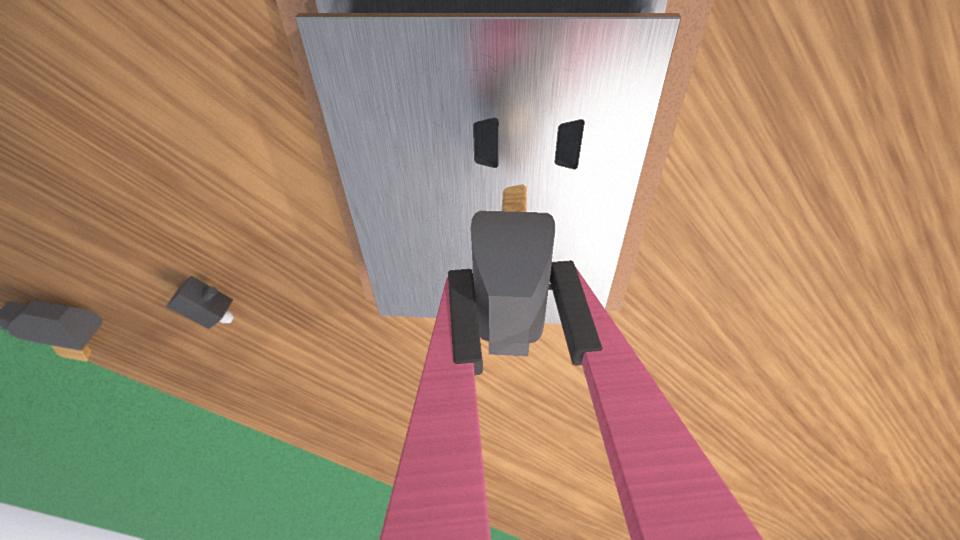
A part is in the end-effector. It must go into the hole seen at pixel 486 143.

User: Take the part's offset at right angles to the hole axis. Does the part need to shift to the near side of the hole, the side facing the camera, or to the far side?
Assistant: near

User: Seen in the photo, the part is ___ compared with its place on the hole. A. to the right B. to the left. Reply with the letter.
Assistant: A

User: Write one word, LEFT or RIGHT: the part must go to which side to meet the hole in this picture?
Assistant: LEFT

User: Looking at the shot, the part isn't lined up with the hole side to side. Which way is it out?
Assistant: Right
